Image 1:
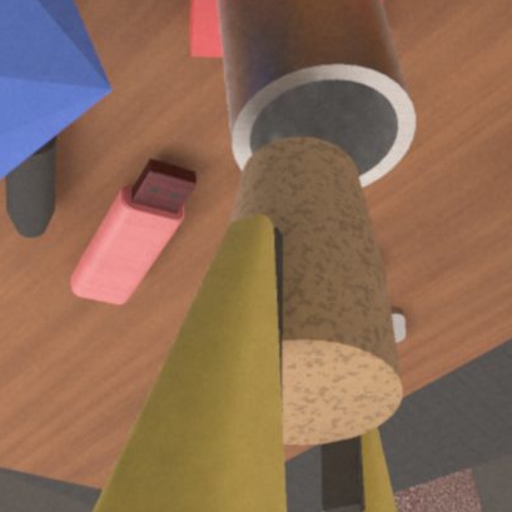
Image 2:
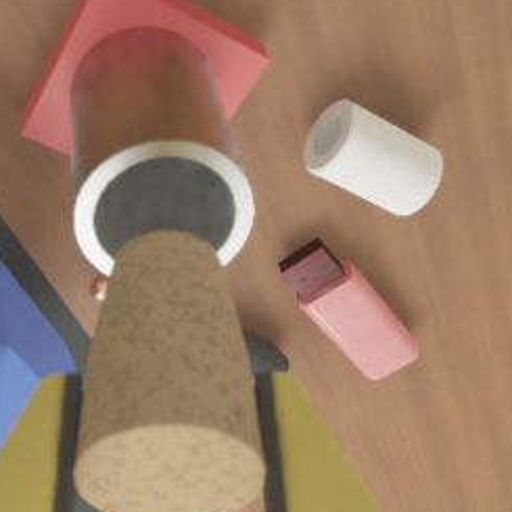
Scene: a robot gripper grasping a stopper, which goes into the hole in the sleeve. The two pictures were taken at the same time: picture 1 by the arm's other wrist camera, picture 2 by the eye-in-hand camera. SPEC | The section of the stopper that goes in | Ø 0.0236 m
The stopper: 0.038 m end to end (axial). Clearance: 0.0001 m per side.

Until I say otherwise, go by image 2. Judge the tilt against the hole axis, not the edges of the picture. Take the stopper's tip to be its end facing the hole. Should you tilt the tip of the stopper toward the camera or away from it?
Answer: away

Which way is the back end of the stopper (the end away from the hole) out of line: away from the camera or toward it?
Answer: Away from the camera

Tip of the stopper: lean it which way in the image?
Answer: Left

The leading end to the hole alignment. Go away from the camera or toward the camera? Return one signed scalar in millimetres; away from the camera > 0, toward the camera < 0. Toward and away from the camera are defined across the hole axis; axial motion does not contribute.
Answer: -4.9

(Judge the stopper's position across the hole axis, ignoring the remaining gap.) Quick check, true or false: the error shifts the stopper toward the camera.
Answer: False
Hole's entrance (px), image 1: [324, 137]
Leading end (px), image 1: [299, 180]
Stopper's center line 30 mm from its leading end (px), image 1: [301, 341]
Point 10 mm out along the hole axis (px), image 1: [333, 183]
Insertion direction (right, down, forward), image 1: [-0.12, -0.79, 0.60]
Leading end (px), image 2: [166, 272]
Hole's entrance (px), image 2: [164, 219]
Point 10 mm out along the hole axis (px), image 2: [171, 258]
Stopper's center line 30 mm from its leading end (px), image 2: [168, 426]
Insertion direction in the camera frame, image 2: [-0.10, -0.70, 0.71]
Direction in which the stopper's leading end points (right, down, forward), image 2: [0.00, -0.76, 0.65]
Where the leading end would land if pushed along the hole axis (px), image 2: [162, 244]
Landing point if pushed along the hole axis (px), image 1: [294, 146]
